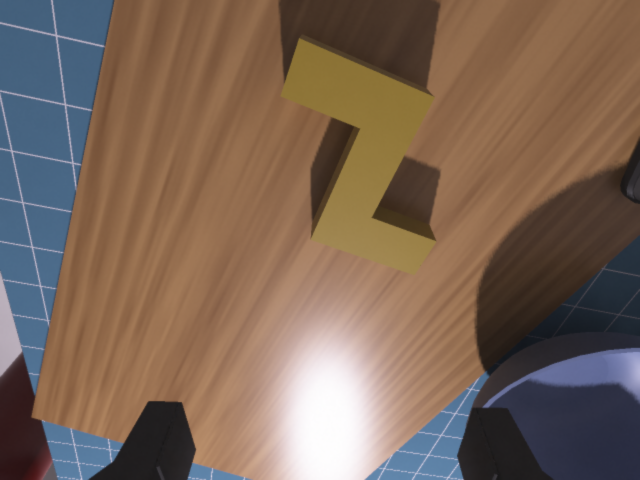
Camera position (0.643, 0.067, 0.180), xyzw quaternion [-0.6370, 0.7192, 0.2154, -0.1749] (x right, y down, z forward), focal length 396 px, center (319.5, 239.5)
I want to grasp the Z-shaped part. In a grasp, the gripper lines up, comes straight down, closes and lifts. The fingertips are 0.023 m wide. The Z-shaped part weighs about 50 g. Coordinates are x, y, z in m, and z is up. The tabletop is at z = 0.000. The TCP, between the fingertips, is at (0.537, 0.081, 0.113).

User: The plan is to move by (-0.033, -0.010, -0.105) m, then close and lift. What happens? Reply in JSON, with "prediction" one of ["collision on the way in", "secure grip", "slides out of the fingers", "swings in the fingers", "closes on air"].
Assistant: {"prediction": "closes on air"}

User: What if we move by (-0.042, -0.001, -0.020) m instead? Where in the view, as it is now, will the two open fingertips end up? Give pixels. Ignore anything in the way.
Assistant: (240, 443) and (444, 447)

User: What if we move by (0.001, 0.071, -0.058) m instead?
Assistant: (68, 308) and (252, 310)
